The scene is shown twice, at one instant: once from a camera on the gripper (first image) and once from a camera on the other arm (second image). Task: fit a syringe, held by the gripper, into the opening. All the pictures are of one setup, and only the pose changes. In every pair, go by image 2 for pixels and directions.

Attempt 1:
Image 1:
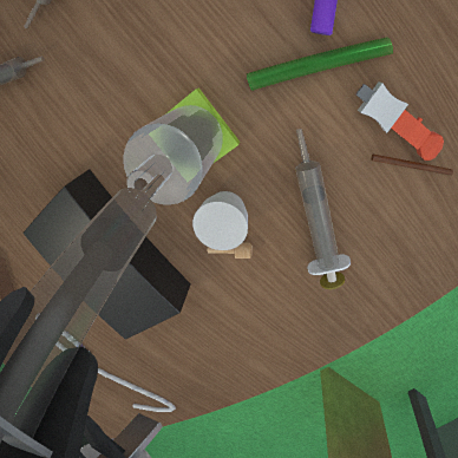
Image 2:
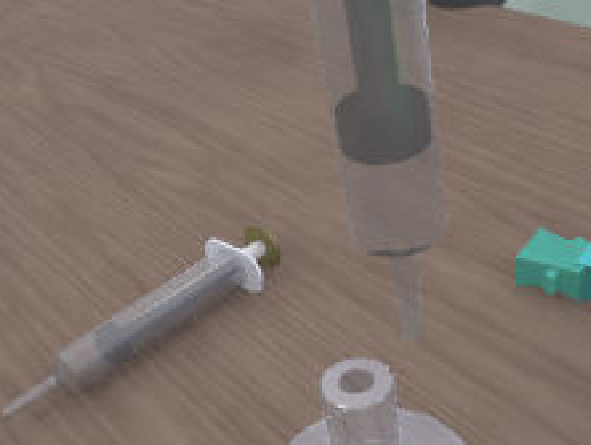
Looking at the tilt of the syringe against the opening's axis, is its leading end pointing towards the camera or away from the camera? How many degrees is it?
4 degrees away
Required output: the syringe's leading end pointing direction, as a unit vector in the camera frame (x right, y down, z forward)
[0.17, 0.79, 0.59]

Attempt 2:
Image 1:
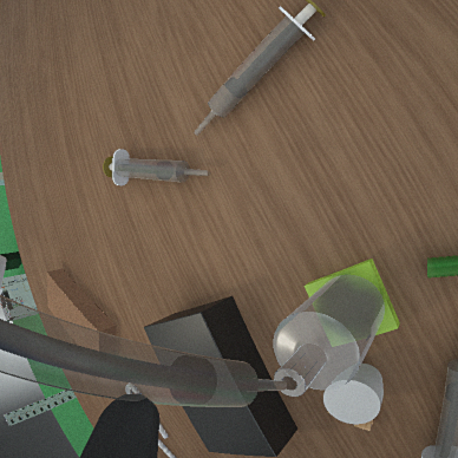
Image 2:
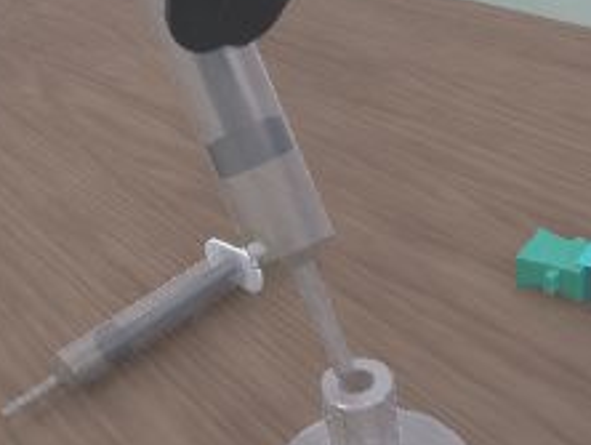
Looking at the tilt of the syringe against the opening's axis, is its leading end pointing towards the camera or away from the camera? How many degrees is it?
30 degrees towards
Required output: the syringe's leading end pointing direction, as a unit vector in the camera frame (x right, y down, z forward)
[0.39, 0.92, 0.04]

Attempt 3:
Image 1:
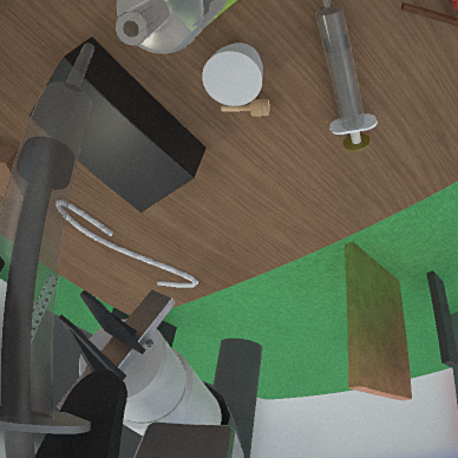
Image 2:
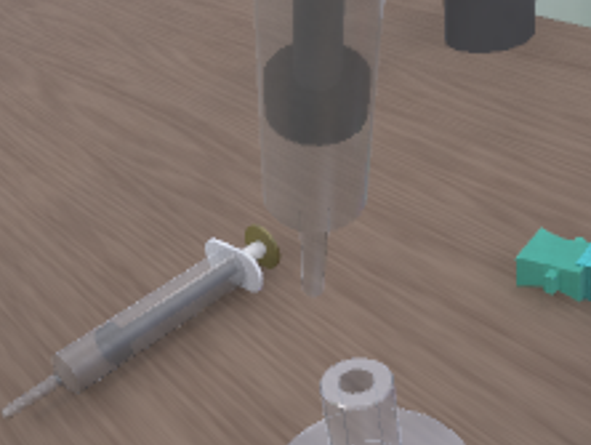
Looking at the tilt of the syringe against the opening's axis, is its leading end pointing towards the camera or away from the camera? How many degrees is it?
19 degrees away
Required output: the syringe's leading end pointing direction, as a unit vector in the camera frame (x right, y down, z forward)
[0.00, 0.62, 0.78]

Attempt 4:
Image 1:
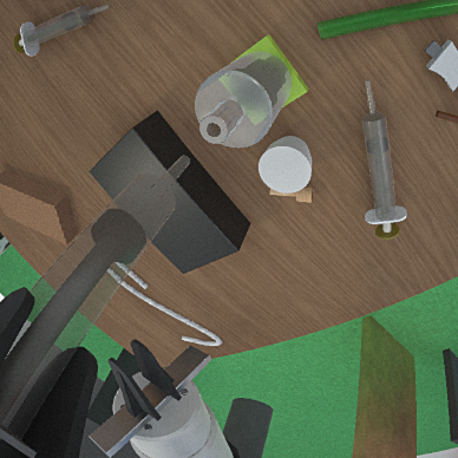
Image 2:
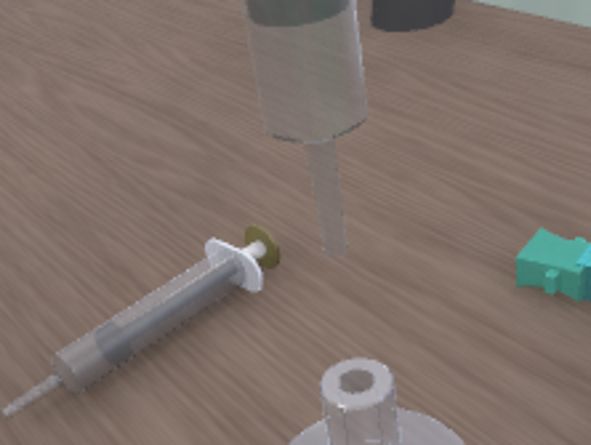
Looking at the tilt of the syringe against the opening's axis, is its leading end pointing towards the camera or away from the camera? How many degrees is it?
0 degrees
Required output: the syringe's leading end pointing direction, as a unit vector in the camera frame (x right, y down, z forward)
[0.15, 0.83, 0.54]
